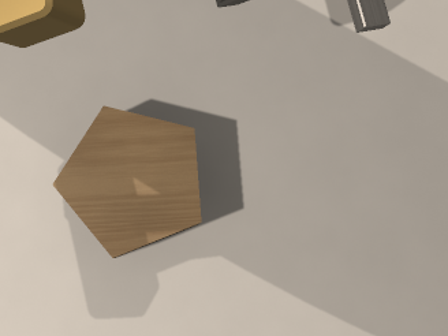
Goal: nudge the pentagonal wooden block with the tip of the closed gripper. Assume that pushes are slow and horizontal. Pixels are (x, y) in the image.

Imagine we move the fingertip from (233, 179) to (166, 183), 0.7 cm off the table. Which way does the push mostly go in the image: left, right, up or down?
left

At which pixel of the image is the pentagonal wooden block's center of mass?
(134, 182)

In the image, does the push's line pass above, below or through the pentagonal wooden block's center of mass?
Through it

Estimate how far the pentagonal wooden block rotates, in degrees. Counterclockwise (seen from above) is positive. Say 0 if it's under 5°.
0
